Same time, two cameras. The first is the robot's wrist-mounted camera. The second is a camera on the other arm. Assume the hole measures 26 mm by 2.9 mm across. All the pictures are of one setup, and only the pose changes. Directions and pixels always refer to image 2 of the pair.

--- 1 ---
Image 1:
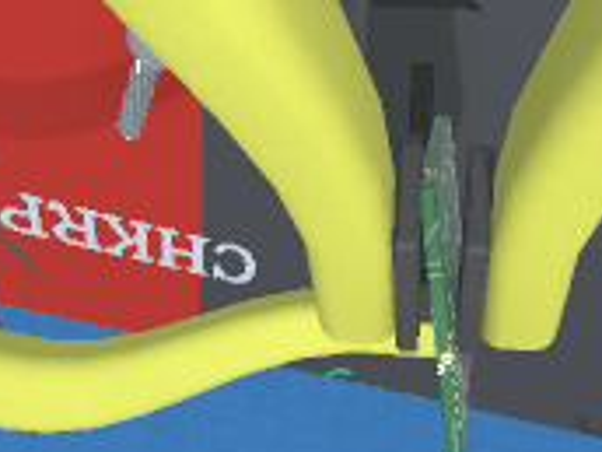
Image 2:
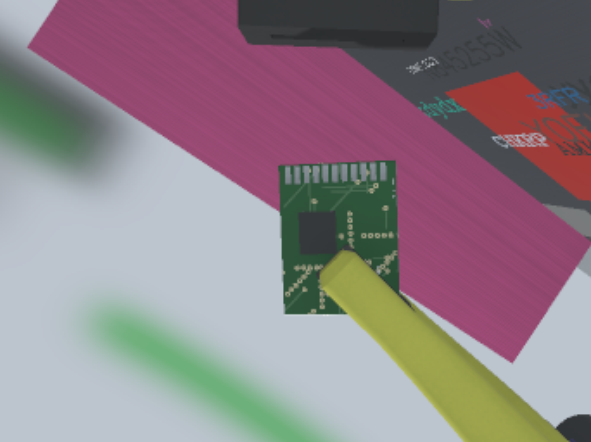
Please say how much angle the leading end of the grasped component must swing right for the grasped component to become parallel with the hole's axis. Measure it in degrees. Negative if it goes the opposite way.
4
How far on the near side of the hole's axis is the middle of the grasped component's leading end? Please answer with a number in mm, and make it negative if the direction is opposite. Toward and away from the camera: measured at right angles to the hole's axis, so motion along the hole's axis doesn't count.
-4.5
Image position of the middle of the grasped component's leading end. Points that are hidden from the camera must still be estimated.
[336, 162]
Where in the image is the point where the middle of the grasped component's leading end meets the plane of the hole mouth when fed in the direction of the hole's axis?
[340, 44]
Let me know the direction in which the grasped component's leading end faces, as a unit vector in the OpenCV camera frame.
[-0.03, -1.00, -0.05]
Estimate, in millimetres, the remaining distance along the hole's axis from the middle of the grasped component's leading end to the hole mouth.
24.0 mm

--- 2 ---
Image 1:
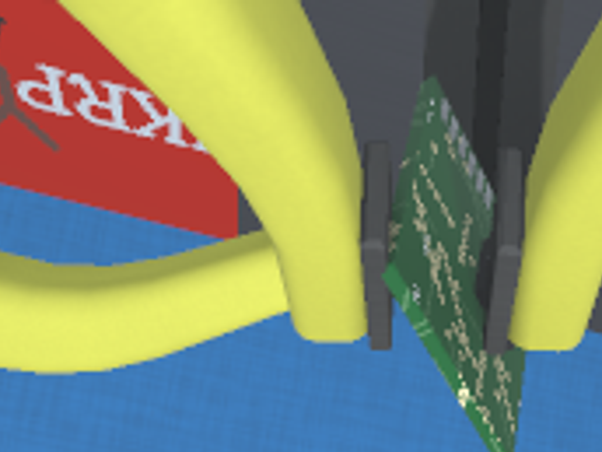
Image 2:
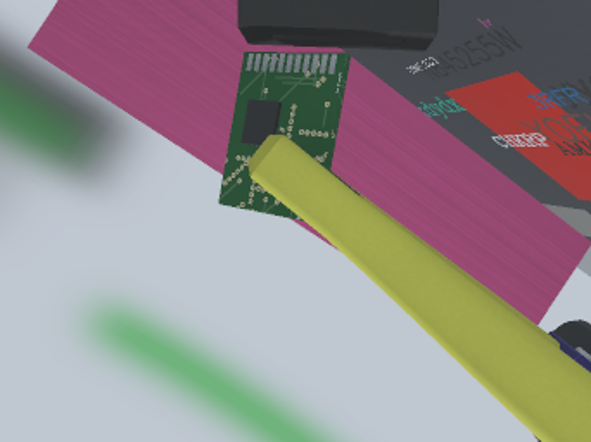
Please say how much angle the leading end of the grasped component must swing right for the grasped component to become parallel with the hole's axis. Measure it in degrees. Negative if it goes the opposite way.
-8
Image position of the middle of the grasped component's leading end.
[295, 53]
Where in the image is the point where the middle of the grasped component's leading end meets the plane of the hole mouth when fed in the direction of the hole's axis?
[295, 37]
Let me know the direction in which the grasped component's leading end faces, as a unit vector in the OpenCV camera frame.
[0.18, -0.98, -0.04]
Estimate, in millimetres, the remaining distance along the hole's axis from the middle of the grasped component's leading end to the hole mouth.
3.1 mm

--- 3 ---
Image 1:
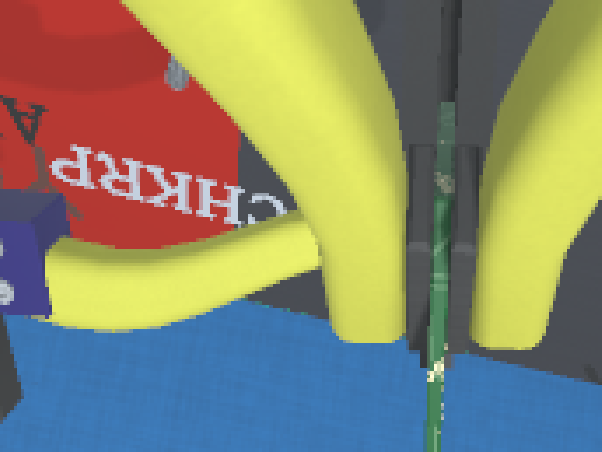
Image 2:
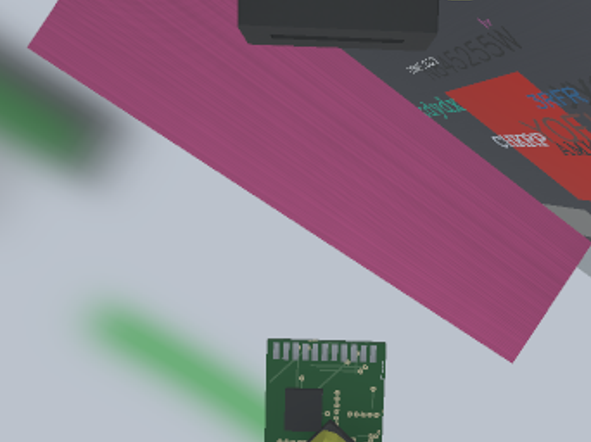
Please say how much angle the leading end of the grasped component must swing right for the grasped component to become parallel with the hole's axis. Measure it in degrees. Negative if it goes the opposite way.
0
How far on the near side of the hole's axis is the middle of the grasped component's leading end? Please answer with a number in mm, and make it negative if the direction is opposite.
0.0
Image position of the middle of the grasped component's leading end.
[326, 340]
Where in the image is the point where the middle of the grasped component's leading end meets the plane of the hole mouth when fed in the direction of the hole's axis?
[337, 39]
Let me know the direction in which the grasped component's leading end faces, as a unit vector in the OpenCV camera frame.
[0.04, -0.99, -0.10]
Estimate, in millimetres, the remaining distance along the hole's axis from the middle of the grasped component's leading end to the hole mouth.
60.8 mm
